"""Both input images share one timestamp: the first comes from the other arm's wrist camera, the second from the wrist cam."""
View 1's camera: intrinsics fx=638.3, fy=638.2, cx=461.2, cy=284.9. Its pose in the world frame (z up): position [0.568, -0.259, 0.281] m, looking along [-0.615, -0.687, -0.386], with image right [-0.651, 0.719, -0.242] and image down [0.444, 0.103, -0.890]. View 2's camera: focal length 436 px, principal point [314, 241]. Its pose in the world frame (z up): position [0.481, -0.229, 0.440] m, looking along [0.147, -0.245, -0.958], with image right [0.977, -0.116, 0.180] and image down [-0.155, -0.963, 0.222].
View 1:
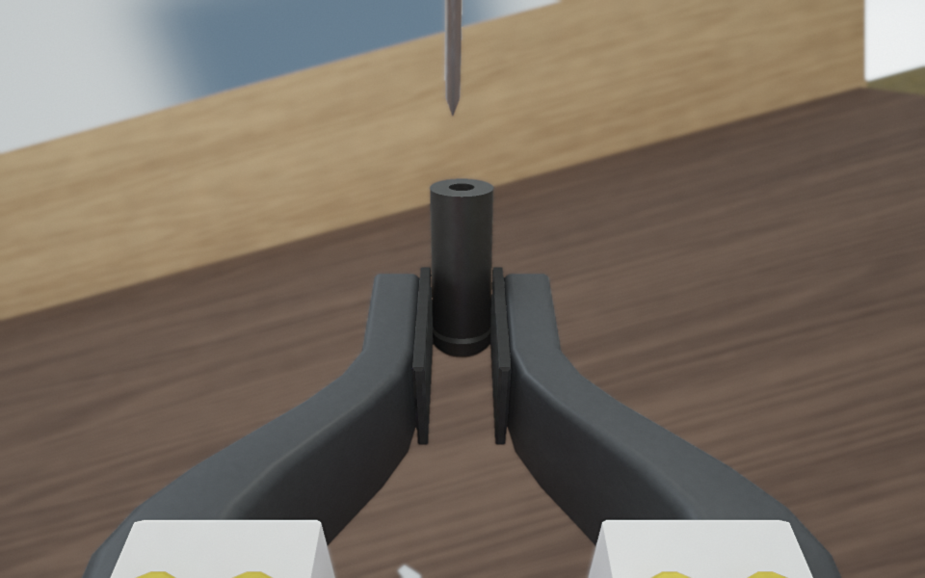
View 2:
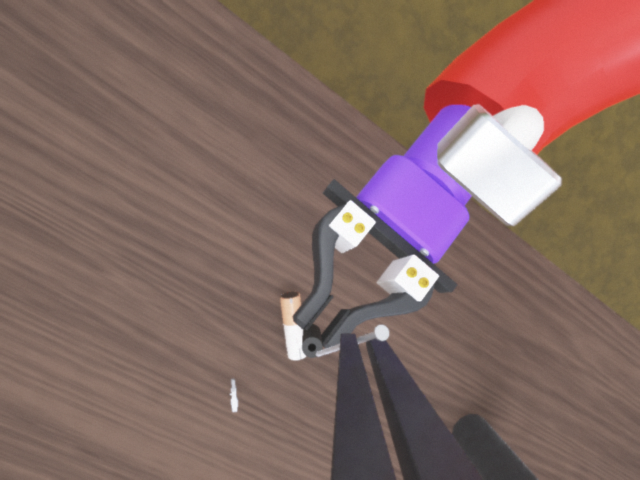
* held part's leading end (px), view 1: [452, 115]
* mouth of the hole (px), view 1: [461, 187]
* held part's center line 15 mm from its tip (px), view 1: [453, 17]
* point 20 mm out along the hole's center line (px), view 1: [461, 45]
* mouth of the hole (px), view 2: [312, 347]
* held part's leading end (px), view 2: [316, 354]
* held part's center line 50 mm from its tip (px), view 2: [361, 339]
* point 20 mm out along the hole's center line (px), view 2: [312, 361]
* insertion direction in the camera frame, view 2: [-0.01, -0.04, 1.00]
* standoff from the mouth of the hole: 11 mm
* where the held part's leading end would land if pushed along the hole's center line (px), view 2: [315, 347]
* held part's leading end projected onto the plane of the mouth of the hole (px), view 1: [453, 189]
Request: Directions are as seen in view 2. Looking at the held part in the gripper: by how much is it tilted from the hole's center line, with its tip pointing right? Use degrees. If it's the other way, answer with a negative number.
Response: -18
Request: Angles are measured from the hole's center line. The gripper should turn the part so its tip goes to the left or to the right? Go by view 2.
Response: So the tip goes to the right.
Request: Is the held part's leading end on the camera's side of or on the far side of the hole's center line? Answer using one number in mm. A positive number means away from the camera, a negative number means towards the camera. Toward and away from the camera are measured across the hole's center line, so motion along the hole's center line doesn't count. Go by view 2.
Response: 0
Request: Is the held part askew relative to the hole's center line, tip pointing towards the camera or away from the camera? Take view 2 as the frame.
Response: away
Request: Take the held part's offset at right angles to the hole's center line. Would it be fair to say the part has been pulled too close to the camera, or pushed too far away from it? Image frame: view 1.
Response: pulled
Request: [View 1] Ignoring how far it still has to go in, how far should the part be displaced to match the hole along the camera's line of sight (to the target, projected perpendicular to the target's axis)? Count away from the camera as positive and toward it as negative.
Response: +1 mm
